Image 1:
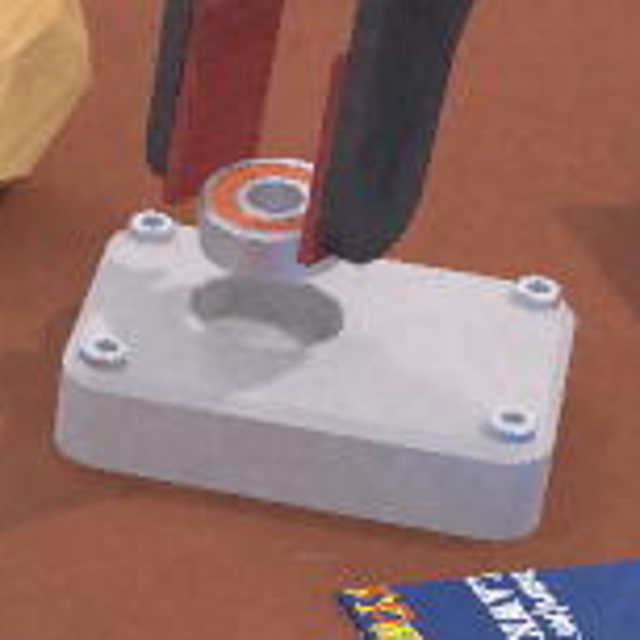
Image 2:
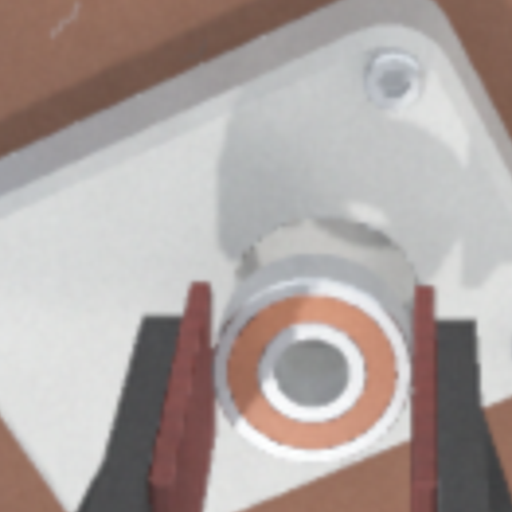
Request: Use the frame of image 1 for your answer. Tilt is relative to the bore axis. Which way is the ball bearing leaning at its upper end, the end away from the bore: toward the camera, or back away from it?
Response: Toward the camera
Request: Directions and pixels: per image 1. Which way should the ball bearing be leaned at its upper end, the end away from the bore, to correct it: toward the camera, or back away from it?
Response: Back away from it
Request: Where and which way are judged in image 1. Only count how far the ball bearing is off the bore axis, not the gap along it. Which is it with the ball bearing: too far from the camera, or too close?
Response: Too close to the camera, 2 mm.
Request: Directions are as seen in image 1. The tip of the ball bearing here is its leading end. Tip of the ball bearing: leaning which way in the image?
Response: Right
